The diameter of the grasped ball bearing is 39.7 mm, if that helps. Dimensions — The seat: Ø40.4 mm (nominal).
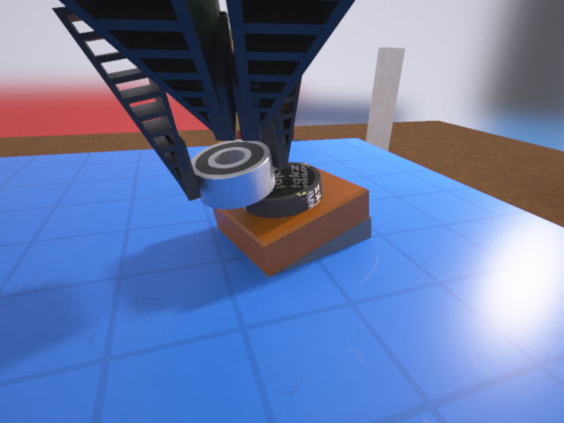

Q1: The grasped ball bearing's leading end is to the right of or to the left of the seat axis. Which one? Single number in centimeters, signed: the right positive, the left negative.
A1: -2.3

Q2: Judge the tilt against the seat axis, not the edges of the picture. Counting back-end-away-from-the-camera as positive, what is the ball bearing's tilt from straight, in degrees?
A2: -4 degrees

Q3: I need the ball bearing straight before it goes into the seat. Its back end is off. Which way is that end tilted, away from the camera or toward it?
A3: Toward the camera.

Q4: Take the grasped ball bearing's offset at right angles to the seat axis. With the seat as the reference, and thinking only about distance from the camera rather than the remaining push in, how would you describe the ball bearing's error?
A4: Closer to the camera than the target

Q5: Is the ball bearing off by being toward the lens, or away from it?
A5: Toward the lens, 11 mm.

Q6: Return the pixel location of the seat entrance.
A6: [279, 179]

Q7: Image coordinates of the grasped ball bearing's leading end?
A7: [236, 186]

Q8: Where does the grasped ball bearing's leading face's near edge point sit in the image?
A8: [238, 208]

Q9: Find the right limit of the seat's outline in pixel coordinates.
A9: [314, 172]

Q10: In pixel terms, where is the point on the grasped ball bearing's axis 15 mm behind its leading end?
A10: [230, 160]

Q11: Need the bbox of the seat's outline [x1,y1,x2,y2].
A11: [243, 163, 315, 197]

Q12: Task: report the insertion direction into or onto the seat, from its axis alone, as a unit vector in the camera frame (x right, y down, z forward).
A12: [0.14, 0.84, 0.52]

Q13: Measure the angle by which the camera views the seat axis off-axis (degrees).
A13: 64°

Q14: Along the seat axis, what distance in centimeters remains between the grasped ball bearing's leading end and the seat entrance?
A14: 0.6 cm

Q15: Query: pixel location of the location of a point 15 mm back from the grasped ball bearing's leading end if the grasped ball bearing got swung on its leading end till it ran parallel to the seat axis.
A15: [230, 159]

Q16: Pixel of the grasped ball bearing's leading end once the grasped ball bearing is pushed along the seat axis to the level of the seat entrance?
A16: [239, 196]
